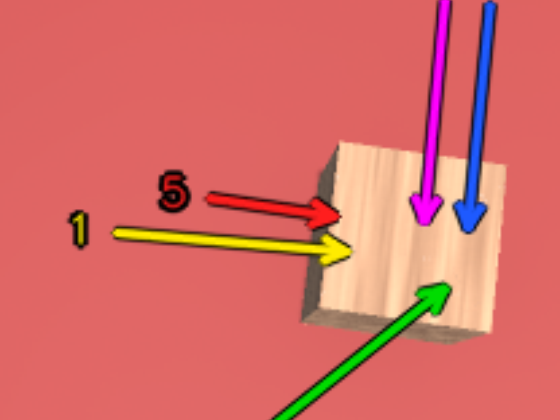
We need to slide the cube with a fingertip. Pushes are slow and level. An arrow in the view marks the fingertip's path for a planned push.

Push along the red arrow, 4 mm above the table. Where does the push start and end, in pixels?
From (210, 198) to (334, 216)

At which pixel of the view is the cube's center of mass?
(397, 248)

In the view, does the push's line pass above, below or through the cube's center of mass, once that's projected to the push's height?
Above it

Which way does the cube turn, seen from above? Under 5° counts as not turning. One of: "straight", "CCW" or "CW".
CW
